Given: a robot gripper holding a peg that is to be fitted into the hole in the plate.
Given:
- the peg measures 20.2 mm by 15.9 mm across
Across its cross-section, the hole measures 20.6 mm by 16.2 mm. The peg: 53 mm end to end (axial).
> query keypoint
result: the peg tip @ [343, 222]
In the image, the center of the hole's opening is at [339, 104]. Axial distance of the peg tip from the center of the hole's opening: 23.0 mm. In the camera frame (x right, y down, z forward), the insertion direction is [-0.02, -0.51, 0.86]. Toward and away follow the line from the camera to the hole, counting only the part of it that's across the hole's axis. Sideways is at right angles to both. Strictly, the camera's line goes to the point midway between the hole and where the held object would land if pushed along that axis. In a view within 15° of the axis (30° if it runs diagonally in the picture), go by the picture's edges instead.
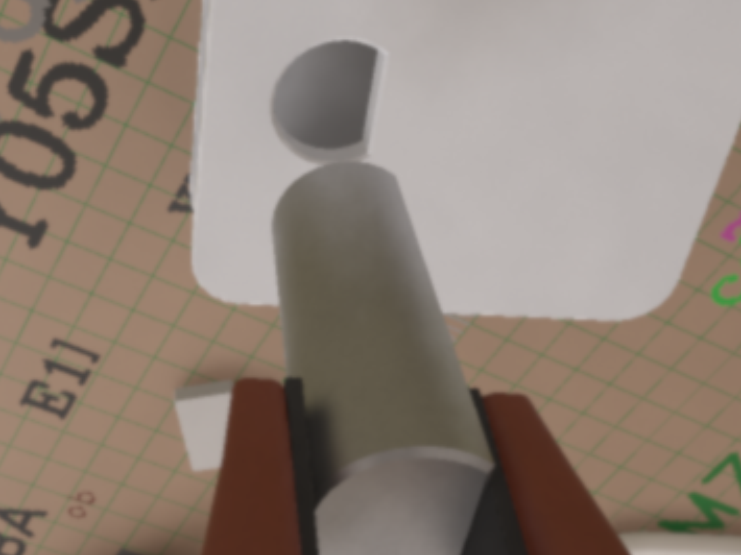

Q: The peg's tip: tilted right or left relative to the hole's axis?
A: Right
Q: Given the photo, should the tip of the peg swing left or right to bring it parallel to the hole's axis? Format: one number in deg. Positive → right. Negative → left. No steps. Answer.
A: -2
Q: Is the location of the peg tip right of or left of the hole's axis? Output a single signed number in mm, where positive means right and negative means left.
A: -4.9
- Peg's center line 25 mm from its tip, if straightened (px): [376, 329]
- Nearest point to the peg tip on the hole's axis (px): [364, 170]
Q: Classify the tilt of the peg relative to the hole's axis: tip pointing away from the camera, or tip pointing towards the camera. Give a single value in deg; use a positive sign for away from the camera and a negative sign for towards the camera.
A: -1
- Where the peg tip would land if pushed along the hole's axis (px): [321, 150]
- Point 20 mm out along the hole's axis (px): [360, 160]
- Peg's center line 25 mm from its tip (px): [369, 336]
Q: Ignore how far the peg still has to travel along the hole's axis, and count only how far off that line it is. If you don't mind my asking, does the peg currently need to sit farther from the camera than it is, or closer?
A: closer
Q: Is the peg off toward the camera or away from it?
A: away
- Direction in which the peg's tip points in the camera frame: [0.01, -0.54, 0.84]
